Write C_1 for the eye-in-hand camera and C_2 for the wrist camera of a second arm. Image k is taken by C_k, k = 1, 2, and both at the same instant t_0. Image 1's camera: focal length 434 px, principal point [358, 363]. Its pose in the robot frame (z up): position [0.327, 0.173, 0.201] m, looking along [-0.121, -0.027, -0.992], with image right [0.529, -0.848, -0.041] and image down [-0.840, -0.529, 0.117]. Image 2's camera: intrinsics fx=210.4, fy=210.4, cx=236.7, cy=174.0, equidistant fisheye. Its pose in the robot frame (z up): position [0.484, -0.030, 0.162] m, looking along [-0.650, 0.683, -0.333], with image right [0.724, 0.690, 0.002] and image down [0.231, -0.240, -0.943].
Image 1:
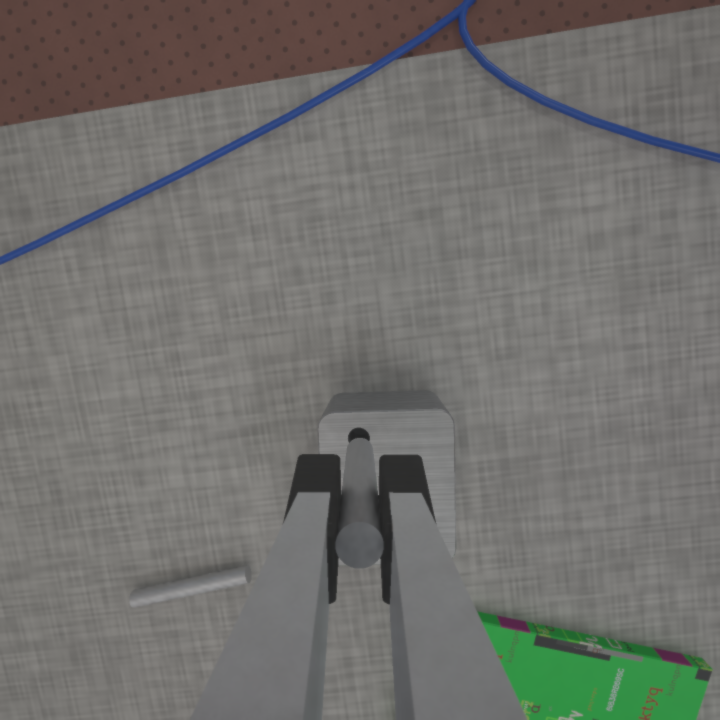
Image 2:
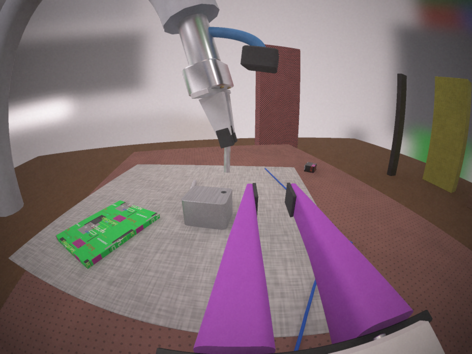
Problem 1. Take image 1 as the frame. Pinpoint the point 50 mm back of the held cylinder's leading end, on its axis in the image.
[359, 521]
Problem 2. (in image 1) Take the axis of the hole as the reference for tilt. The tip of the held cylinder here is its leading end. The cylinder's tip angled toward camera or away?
away
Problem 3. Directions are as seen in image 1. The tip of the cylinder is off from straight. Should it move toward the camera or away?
toward
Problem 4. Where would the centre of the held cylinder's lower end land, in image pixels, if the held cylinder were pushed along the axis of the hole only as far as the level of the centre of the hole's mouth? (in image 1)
[363, 424]
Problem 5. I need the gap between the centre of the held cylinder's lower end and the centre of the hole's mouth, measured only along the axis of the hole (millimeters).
32 mm
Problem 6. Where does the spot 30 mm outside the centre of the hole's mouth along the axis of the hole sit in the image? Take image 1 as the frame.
[354, 466]
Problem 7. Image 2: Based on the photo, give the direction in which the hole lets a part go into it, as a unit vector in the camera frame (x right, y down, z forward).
[0.00, 0.94, 0.33]
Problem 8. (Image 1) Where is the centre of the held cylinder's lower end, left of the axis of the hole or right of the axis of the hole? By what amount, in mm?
right, 1 mm
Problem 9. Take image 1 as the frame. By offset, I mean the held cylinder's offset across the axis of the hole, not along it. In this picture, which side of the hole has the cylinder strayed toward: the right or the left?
It has strayed toward the right.
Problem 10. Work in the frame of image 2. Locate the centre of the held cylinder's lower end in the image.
[226, 171]
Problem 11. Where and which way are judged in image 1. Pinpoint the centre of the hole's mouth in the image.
[358, 438]
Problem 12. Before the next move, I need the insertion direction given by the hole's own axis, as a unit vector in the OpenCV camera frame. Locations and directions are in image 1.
[0.04, -0.12, 0.99]
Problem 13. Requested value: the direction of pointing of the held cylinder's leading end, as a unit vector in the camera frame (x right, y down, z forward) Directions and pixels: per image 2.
[-0.04, 0.93, 0.38]
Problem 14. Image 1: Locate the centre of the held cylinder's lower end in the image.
[359, 451]
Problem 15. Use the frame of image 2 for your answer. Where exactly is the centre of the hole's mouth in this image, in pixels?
[223, 192]
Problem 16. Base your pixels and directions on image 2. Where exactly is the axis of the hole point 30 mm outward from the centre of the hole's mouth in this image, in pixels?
[223, 172]
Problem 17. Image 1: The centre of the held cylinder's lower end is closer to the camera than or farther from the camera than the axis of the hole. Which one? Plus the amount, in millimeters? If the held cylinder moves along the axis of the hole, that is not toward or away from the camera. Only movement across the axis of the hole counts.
closer, 6 mm
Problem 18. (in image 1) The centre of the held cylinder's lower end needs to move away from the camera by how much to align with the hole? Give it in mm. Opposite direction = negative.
6
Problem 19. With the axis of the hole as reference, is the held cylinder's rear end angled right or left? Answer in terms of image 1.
right
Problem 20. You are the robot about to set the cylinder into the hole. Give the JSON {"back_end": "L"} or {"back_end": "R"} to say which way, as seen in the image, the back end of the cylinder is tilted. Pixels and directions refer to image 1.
{"back_end": "R"}
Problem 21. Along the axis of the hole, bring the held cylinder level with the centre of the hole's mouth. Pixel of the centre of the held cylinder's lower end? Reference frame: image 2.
[227, 192]
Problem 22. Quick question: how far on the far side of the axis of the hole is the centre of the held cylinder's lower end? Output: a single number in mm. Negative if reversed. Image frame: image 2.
-3
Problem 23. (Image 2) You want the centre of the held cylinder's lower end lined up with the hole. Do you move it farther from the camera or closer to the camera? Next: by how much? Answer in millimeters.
farther, 3 mm
